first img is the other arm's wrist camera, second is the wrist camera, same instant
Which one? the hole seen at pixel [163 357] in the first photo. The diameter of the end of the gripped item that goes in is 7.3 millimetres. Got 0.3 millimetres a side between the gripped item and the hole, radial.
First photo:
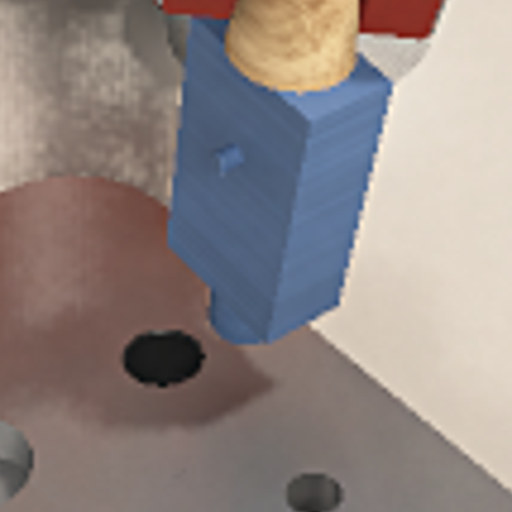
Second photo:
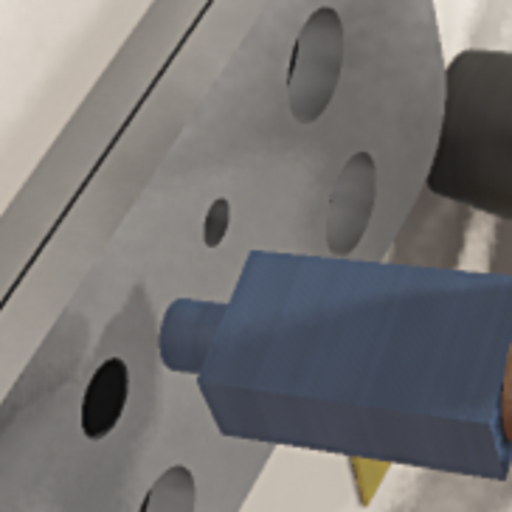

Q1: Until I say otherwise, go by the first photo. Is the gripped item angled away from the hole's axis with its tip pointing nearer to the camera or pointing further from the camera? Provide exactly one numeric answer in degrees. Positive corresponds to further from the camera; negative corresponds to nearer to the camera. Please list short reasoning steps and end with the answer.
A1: If it were straight, the gripped item would be seen about 47° from end-on
It's seen about 42° from end-on
Its tail end leans 47 - 42 = 5° nearer to the camera, so its tip points further from the camera
So: 5
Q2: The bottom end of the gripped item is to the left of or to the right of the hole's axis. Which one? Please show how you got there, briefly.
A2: Tip at (243, 319), hole at (163, 357)
Gap along the axis ≈ 6.4 mm
Pushed straight in, it lands at (244, 365)
Its miss has a component of 80.8 px to the right
Scale that way ≈ 9.67 px/mm
Offset = 80.8 / 9.67 = 8.4 mm
So: Right
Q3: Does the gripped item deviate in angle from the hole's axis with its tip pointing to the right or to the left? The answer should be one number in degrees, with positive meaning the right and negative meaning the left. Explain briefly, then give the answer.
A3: Tip at (243, 319)
30 mm back along its center line: (283, 92)
If it were straight, that would be at (240, 71)
The difference has a component of 41.1 px to the right
At about 11.35 px/mm, that's 41.1 / 11.35 = 3.6 mm
Its tail end leans asin(3.6 / 30) = 7° that way, so its tip points to the left
So: -7
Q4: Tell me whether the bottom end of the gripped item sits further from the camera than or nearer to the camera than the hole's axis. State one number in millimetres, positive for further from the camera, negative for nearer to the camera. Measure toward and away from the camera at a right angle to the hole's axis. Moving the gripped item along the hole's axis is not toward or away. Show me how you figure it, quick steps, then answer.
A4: The first photo: tip at (243, 319), hole at (163, 357)
The second photo: tip at (175, 334), hole at (105, 398)
Let g be the gap along the axis, d the offset away from the first photo's camera, and s the offset to the right in the first photo
s ≈ 8.4 mm
In the first photo it looks 3.3 mm out along the axis: 0.72 g + 0.69 d - 0.02 s = 3.3
In the second photo it looks 4.5 mm out along the axis: 0.87 g - 0.43 d - 0.22 s = 4.5
Solving: g = 6.5 mm, d = -1.7 mm
So: -1.7
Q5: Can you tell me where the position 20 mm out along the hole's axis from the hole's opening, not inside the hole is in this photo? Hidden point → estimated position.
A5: (154, 207)
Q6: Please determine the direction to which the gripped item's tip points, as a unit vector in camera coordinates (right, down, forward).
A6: [-0.08, 0.65, 0.76]
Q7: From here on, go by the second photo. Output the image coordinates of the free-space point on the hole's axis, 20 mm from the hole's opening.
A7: (278, 455)
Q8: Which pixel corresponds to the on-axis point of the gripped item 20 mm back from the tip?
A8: (365, 358)
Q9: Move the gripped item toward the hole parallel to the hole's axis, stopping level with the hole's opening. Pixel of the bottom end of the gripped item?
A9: (120, 317)
